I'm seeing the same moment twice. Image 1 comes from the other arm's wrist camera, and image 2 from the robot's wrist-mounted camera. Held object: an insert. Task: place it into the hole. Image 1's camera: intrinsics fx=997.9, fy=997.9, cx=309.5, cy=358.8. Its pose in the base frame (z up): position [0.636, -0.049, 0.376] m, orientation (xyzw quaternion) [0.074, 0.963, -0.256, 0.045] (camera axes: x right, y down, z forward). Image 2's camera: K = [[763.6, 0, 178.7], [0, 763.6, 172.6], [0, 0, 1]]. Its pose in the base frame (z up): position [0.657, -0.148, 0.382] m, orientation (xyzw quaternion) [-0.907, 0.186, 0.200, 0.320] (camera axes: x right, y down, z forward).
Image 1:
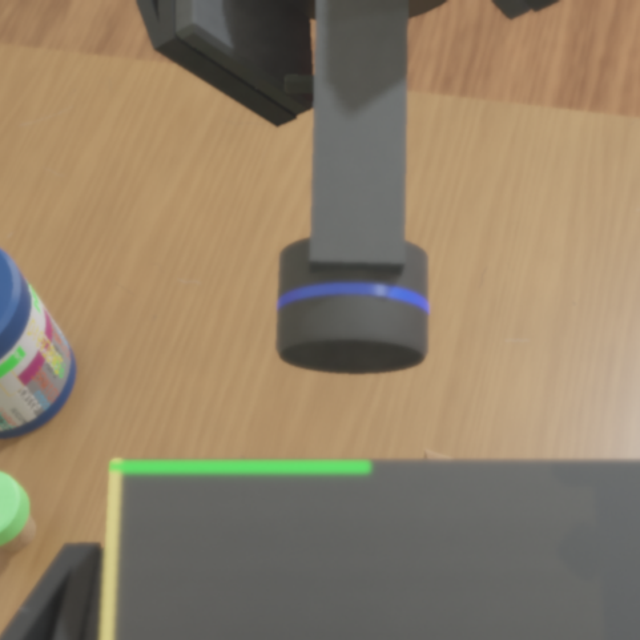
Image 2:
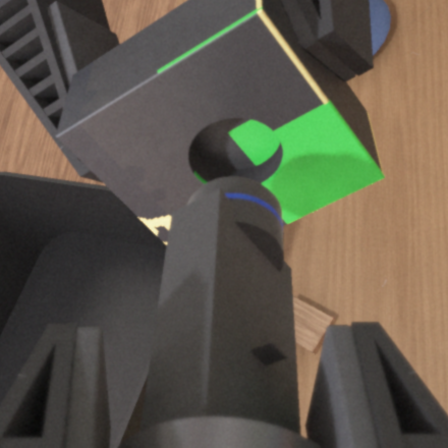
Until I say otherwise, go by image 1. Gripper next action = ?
It's lined up and straight, so guide it straight in.
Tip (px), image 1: (351, 358)
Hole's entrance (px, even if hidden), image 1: (347, 493)
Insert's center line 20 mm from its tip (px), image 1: (356, 130)
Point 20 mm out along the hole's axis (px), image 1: (344, 252)
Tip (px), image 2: (234, 211)
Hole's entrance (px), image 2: (235, 157)
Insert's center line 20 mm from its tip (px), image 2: (229, 336)
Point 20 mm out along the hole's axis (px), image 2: (237, 261)
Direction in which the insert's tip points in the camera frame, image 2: [0.08, -0.64, 0.77]
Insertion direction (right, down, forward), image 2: [0.05, -0.64, 0.77]
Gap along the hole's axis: 10.9 mm
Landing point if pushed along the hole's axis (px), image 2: (233, 158)
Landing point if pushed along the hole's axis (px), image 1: (353, 493)
